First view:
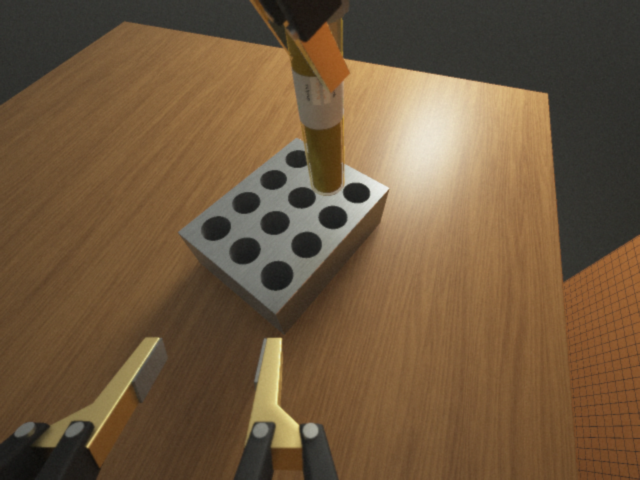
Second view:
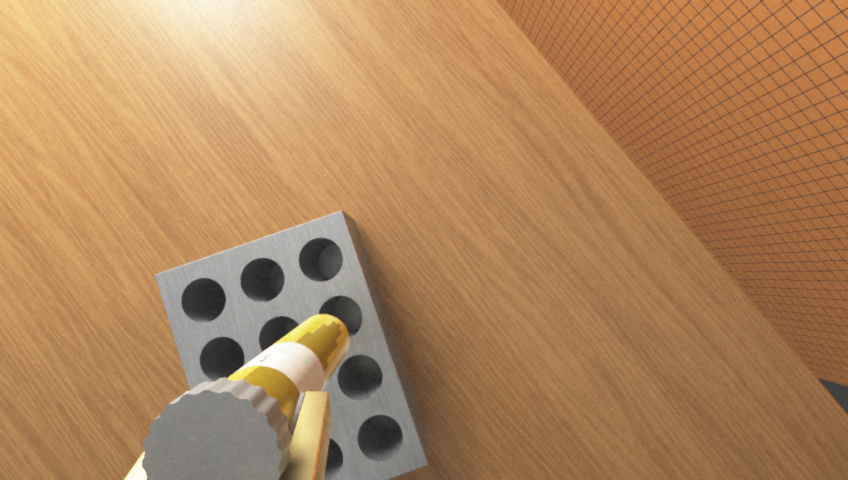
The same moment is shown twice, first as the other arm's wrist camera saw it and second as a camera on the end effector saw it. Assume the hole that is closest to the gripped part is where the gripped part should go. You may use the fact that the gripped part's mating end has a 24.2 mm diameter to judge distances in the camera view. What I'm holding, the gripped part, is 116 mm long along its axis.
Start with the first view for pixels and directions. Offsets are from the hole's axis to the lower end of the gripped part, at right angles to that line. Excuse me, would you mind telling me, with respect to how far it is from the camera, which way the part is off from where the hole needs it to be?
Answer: Too near the camera
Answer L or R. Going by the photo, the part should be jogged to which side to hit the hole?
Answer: R
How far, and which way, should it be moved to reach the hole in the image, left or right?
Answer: 4.8 mm right
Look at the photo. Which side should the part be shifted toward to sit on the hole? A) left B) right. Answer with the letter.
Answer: B
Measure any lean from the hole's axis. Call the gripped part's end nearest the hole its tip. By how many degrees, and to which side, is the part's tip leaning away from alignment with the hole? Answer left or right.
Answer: 4 degrees, right
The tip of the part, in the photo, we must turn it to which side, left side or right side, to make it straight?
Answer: left
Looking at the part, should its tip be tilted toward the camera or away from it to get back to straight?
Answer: toward
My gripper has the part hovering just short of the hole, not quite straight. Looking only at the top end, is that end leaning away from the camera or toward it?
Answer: Toward the camera.
